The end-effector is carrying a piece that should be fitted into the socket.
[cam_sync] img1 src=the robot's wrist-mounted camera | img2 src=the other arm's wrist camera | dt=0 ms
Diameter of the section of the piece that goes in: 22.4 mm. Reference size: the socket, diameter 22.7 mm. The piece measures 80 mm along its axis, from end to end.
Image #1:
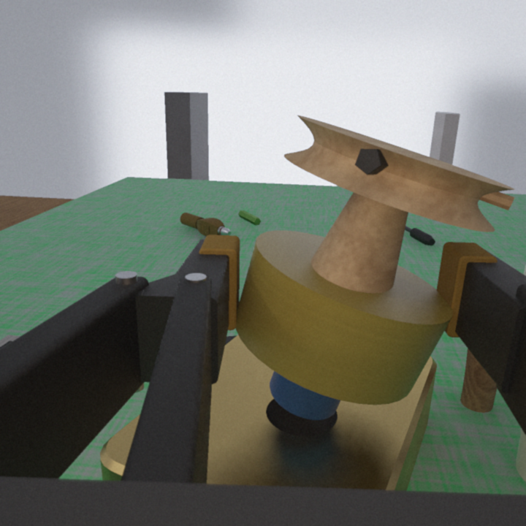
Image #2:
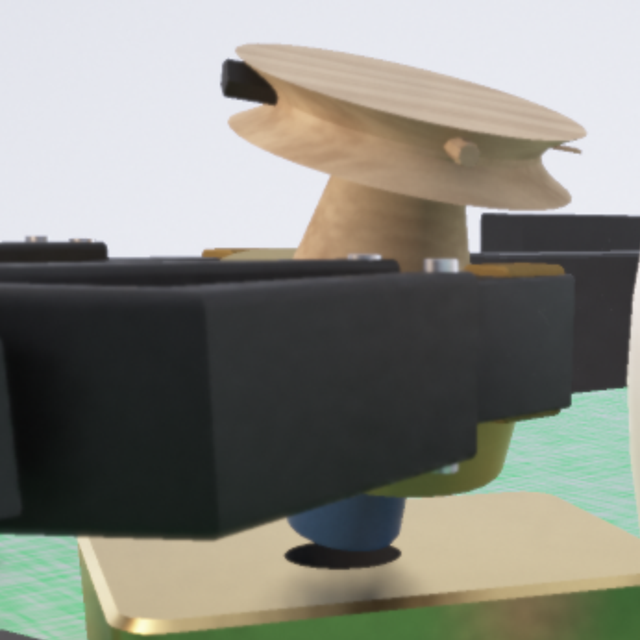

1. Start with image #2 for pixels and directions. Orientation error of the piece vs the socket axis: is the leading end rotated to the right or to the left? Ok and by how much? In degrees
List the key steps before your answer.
Leading end at (342, 525)
50 mm back along its center line: (385, 269)
If it were straight, that would be at (333, 254)
The difference has a component of 50.1 px to the right
At about 5.67 px/mm, that's 50.1 / 5.67 = 8.8 mm
Its top leans asin(8.8 / 50) = 10° that way, so its leading end points to the left
Answer: 10 deg left

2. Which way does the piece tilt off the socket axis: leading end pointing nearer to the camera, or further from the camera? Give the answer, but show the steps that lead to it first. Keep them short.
If it were straight, the piece would be seen about 77° from end-on
It's seen about 65° from end-on
Its top leans 77 - 65 = 12° nearer to the camera, so its leading end points further from the camera
Answer: further

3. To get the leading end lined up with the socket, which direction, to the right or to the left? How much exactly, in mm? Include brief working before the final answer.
Leading end at (342, 525), socket at (343, 554)
Gap along the axis ≈ 5.7 mm
Pushed straight in, it lands at (343, 553)
Its miss has a component of 0.1 px to the left
Scale that way ≈ 5.18 px/mm
Offset = 0.1 / 5.18 = 0.0 mm
Answer: 0.0 mm
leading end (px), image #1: (302, 397)
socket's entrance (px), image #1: (301, 412)
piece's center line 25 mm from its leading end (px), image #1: (329, 329)
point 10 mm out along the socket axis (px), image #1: (303, 385)
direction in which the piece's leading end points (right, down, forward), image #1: [-0.30, 0.90, 0.33]
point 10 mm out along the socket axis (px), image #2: (341, 503)
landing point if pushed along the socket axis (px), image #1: (301, 412)
